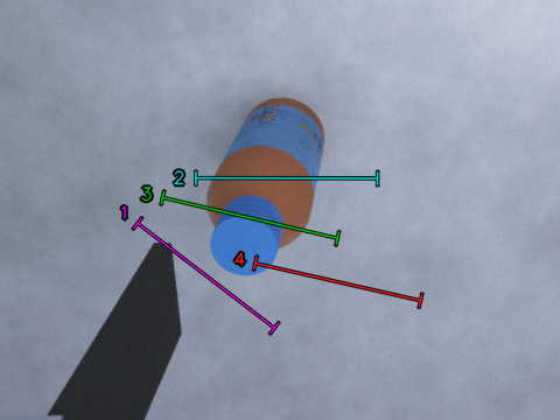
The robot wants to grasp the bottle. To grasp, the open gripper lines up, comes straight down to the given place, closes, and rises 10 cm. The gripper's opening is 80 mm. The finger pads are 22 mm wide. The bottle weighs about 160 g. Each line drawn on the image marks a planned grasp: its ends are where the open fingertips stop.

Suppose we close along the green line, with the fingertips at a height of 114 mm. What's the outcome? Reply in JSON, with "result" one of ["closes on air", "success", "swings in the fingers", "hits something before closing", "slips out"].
{"result": "success"}
